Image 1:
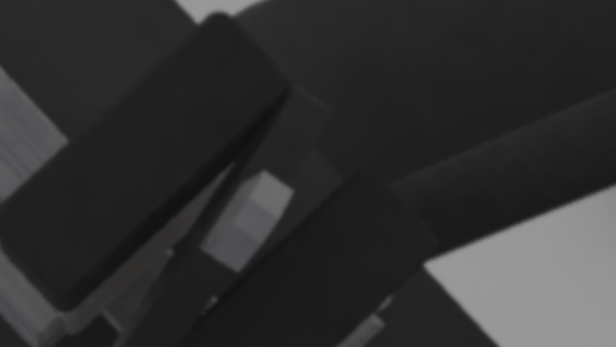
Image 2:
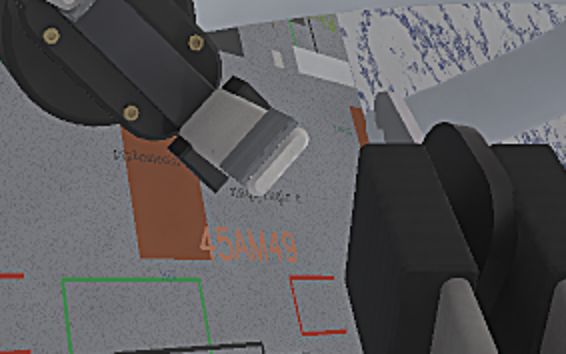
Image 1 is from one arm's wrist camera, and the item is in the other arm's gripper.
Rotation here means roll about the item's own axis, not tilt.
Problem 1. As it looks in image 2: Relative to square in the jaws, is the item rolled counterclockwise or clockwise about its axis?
clockwise

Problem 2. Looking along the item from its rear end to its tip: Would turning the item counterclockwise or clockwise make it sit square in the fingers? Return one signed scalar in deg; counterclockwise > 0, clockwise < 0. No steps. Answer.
13.1

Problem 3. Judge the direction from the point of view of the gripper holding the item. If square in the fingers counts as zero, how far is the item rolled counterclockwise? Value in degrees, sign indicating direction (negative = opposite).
-13.1

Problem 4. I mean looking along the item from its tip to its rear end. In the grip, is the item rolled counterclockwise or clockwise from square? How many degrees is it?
13.1 deg counterclockwise

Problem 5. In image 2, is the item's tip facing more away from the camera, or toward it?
away
